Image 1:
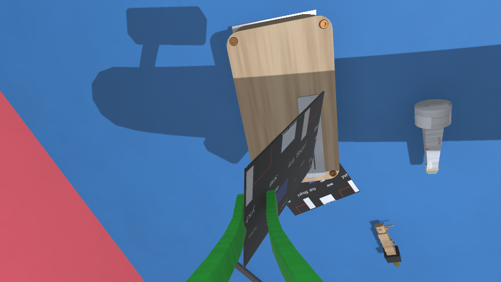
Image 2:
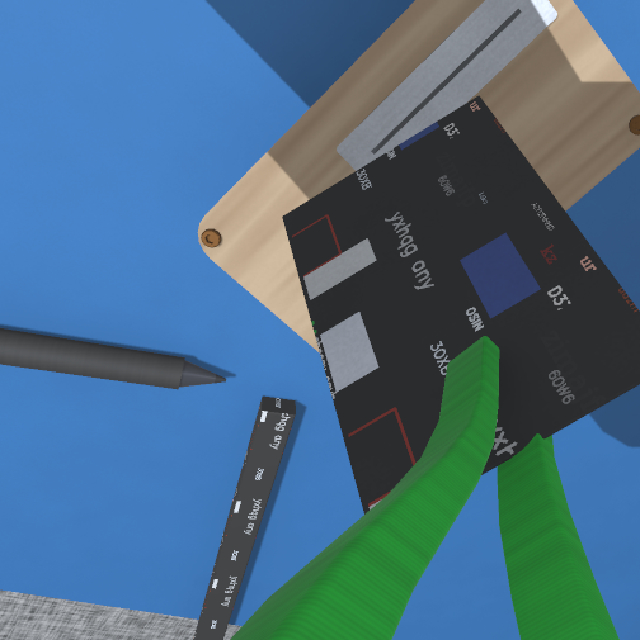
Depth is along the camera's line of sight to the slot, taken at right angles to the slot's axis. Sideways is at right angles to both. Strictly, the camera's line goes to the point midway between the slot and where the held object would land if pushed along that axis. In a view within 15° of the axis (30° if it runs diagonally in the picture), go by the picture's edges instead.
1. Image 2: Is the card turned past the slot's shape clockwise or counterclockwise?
clockwise
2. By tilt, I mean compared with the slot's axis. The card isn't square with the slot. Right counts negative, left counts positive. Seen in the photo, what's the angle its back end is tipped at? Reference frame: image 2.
-17°
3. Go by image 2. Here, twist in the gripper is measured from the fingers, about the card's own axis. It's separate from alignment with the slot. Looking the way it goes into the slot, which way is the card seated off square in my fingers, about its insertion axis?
Clockwise
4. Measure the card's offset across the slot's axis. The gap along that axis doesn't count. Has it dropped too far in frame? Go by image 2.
Yes
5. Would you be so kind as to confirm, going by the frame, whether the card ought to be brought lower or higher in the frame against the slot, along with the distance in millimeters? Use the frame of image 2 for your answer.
Higher, 14 mm
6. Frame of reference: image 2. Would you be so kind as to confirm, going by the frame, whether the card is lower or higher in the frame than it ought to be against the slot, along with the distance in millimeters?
Lower, 14 mm
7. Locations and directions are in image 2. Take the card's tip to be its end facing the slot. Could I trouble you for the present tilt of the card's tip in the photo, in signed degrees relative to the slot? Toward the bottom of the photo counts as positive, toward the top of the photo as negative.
-22°
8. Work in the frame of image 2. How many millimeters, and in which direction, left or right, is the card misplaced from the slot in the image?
15 mm, left
